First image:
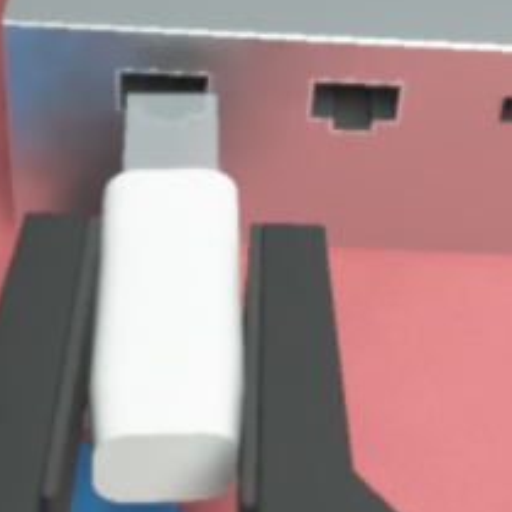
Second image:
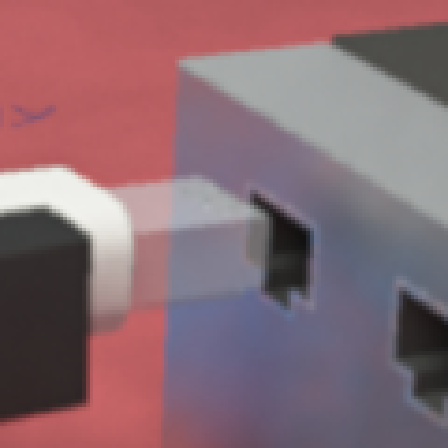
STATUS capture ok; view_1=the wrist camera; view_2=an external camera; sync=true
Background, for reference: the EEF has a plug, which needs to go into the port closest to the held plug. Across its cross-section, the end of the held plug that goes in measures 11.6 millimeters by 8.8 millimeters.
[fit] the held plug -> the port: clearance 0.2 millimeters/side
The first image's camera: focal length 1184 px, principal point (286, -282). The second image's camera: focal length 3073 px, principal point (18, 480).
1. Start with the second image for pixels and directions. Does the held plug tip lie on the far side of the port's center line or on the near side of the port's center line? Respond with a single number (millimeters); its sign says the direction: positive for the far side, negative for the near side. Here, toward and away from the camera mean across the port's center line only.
-3
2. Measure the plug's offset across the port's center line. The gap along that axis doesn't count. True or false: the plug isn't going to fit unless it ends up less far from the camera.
False
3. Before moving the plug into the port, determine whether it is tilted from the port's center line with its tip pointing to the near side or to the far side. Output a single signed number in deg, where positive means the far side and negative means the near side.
5
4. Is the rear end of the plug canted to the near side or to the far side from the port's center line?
Near side
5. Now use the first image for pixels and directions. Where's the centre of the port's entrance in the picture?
(163, 92)
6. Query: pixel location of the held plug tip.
(171, 112)
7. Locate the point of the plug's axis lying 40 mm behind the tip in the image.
(166, 402)
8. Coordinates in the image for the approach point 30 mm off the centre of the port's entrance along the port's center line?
(139, 288)
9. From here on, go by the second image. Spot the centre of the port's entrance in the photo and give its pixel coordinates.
(279, 244)
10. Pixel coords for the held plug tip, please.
(233, 230)
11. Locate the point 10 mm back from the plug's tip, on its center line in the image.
(138, 243)
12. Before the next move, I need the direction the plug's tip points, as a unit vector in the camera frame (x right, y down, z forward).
[0.87, -0.15, 0.46]
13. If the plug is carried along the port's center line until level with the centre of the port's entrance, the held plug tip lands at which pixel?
(290, 222)
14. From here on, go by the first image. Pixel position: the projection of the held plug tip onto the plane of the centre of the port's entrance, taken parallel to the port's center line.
(175, 78)
